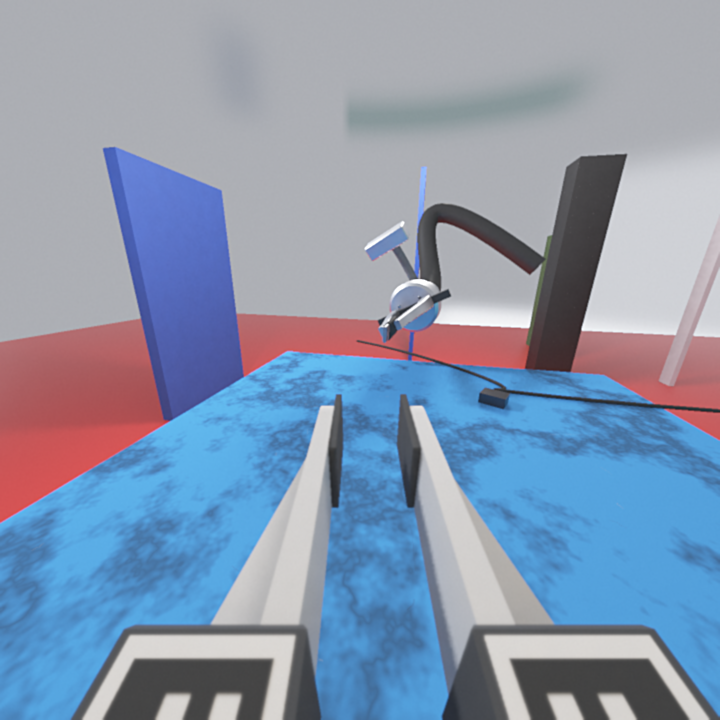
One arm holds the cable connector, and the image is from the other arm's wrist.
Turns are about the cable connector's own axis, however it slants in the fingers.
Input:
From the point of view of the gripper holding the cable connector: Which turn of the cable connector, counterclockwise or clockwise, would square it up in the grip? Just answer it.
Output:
clockwise
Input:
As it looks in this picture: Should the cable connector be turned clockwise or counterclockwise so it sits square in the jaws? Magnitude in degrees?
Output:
28 degrees counterclockwise
